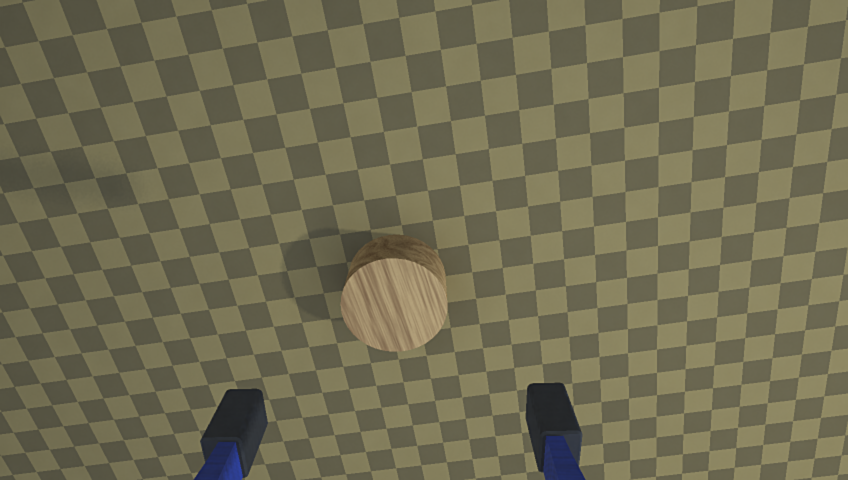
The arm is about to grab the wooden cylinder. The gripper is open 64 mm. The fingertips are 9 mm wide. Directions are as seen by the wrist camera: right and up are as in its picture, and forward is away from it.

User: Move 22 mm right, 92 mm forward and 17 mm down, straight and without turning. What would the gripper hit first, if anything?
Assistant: Nothing

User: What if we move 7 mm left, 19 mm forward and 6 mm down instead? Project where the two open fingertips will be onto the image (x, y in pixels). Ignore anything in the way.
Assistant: (261, 408) and (489, 404)

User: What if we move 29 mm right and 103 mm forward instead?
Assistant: (402, 334) and (549, 331)
